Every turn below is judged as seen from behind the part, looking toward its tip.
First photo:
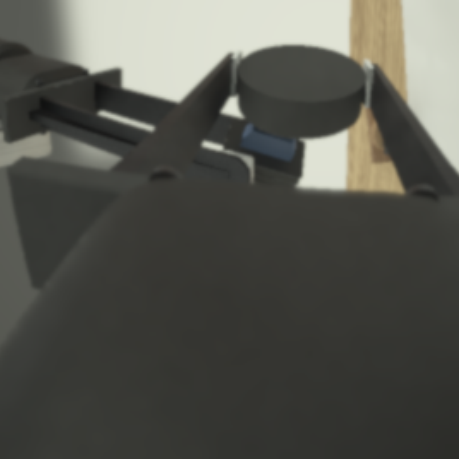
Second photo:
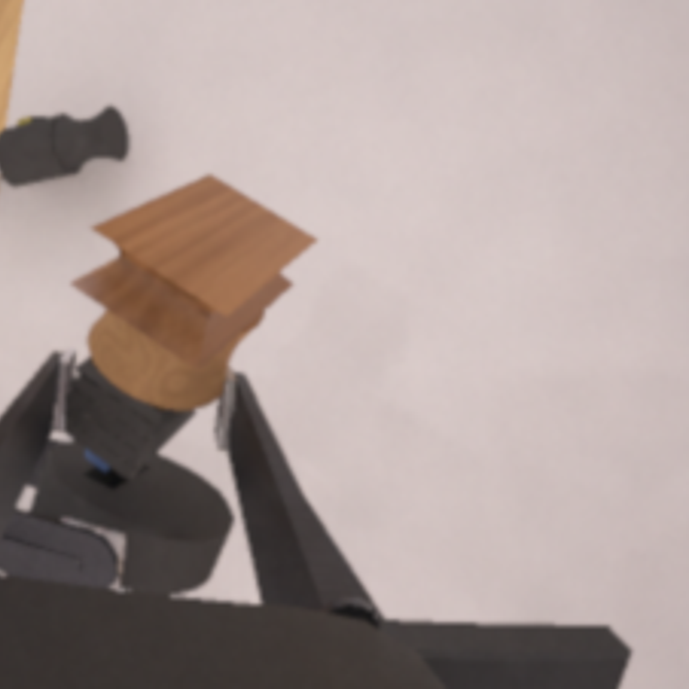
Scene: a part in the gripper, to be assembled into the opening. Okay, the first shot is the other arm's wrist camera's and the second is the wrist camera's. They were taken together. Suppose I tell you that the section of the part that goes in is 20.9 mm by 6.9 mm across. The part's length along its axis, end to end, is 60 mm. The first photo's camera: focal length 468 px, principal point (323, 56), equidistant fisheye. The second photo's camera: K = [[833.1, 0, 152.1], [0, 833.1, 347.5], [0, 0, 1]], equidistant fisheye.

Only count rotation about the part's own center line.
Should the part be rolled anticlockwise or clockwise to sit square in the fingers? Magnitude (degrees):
Anticlockwise, 26 deg
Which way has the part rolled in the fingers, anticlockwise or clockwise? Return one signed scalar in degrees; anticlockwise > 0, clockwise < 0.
-26
